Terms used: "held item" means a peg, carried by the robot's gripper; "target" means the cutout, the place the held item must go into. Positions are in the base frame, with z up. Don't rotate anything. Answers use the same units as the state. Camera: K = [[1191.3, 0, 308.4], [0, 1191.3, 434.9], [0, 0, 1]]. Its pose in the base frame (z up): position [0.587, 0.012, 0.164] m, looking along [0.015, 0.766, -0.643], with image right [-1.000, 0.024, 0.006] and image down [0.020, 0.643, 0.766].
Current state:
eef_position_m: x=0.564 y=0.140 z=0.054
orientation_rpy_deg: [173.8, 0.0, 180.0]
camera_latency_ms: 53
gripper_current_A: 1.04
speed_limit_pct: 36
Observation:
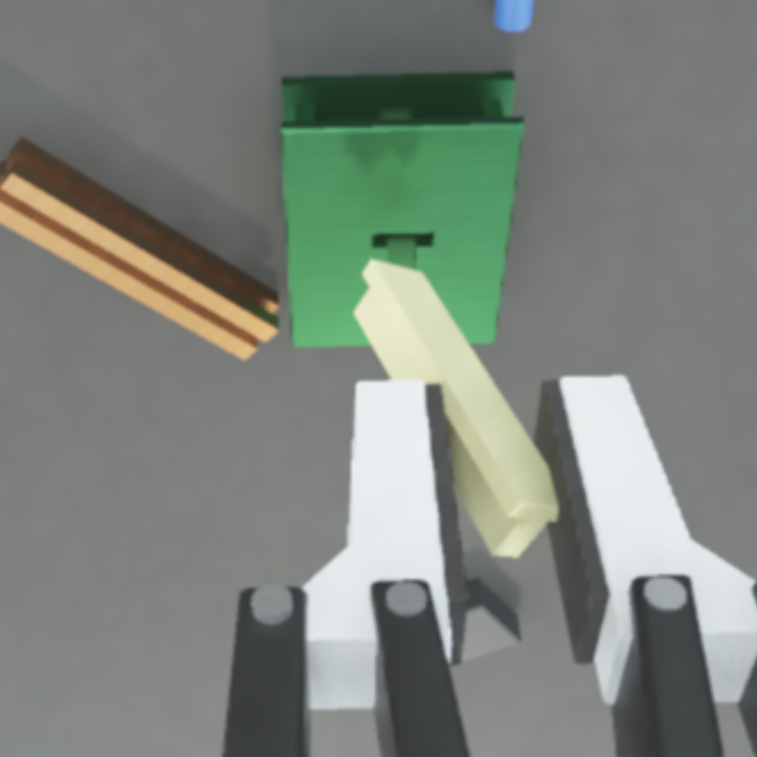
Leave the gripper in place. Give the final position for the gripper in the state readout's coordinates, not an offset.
x=0.564 y=0.140 z=0.054
